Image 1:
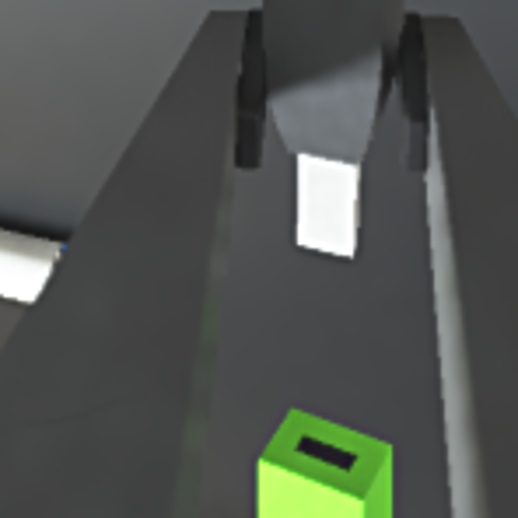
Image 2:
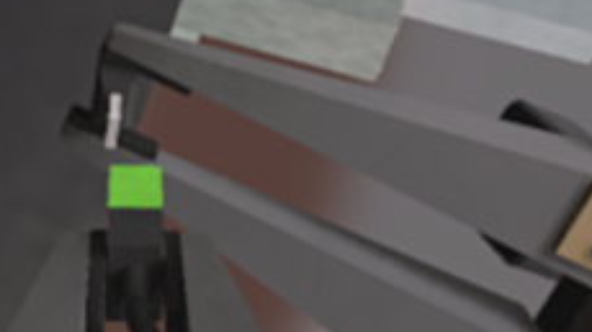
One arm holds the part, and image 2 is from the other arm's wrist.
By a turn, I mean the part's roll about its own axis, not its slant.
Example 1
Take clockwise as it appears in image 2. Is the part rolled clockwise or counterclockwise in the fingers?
counterclockwise
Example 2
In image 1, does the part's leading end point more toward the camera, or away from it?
away
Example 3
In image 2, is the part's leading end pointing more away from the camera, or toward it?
toward
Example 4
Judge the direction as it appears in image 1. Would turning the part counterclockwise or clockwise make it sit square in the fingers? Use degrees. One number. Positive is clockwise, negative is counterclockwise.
-17
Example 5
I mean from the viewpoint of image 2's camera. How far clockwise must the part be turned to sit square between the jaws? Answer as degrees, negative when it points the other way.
17
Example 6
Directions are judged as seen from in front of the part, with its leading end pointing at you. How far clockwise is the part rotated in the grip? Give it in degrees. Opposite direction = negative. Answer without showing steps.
-17
